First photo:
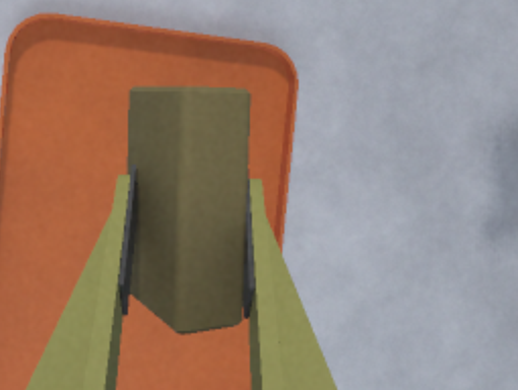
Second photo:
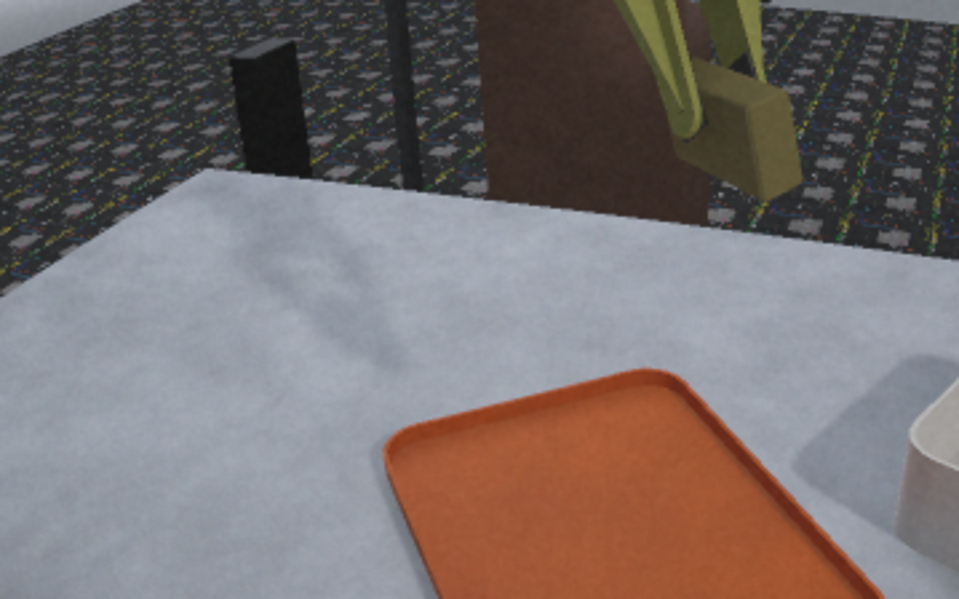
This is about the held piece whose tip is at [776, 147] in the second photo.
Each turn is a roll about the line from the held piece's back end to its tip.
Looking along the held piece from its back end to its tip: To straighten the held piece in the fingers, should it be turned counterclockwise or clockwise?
Counterclockwise
